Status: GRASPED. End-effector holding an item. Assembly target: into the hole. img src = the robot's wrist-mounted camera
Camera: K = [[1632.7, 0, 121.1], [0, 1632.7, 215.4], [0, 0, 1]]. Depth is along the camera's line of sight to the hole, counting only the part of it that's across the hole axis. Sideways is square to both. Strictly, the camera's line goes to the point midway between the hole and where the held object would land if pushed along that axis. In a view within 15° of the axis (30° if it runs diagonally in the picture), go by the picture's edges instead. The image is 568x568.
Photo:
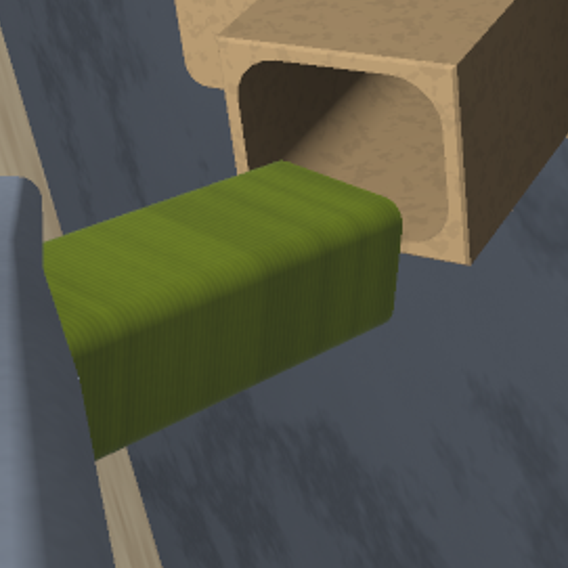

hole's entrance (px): [340, 152]
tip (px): [330, 240]
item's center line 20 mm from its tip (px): [202, 293]
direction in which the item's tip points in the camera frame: [0.71, -0.25, 0.65]
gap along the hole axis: 9 mm
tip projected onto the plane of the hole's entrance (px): [367, 198]

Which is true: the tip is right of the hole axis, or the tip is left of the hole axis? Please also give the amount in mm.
6 mm right

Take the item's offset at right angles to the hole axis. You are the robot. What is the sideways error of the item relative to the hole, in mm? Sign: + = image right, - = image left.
+6 mm

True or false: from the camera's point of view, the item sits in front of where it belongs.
False

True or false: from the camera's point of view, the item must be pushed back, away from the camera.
False

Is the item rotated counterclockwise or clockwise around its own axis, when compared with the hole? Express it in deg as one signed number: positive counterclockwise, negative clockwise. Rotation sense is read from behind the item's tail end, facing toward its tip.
-4

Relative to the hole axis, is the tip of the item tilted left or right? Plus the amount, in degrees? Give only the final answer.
18 degrees right

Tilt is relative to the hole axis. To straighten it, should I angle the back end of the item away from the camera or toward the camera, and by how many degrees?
Away from the camera, 4 degrees

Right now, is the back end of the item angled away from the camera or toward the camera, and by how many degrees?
Toward the camera, 4 degrees
